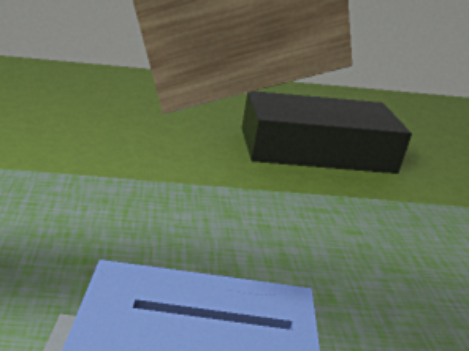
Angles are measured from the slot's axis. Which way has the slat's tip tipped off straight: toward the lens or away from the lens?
Away from the lens, by 4.1°.
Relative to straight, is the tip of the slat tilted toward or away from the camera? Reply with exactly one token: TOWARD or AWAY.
AWAY
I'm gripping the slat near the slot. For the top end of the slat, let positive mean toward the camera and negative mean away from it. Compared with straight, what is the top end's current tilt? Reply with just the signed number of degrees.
4.1
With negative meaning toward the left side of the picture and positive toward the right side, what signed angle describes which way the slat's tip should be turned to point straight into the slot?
-20.0°
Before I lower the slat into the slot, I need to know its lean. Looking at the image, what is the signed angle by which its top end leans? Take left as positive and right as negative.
20.0°
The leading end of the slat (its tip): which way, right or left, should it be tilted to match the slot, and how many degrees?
Left, 20.0°
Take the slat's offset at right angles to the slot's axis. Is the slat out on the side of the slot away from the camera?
Yes
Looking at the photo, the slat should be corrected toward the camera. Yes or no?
Yes
